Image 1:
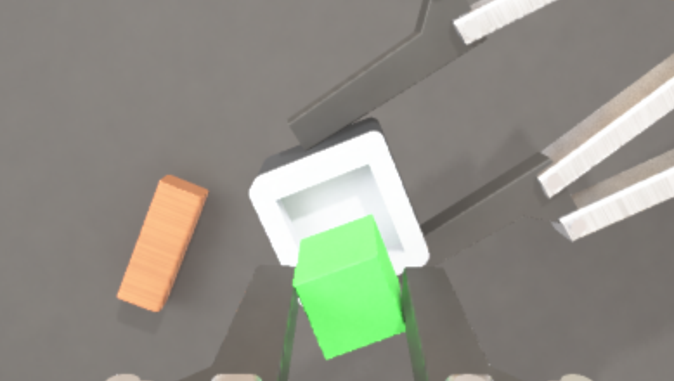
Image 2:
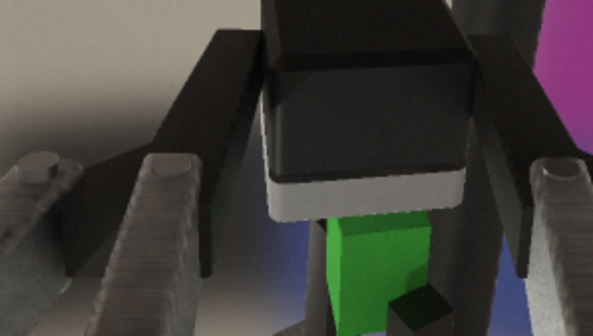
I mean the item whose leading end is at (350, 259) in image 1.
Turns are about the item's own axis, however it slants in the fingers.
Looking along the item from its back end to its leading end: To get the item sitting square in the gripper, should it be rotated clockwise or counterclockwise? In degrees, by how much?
22 degrees clockwise
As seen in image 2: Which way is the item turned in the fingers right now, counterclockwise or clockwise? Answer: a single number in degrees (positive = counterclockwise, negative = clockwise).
-22
